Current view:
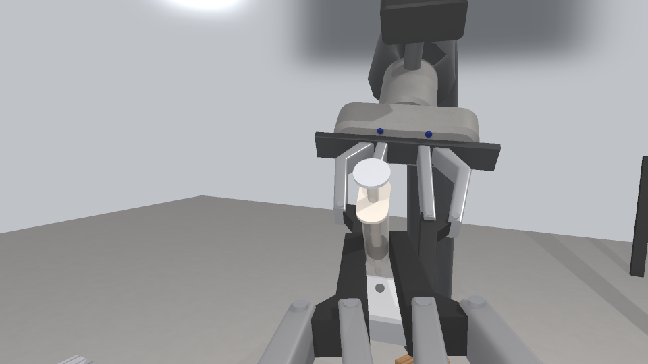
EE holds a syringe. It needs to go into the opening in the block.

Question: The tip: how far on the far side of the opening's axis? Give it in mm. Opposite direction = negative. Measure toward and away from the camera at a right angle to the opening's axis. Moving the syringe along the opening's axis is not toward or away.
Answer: 4
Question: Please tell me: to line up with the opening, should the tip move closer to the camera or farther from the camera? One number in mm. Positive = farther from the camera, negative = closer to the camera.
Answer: -4
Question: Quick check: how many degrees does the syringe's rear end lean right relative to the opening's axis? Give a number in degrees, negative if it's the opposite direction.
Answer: -2
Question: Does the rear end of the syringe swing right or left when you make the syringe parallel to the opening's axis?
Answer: Right
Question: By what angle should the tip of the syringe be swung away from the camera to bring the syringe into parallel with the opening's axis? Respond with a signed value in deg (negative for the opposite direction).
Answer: 1
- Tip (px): (378, 273)
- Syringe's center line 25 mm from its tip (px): (377, 247)
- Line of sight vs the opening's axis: 24°
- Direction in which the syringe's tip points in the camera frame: [0.14, 0.64, 0.75]
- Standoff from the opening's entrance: 8 mm
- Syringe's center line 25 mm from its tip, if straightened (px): (379, 248)
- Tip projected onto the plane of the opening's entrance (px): (378, 280)
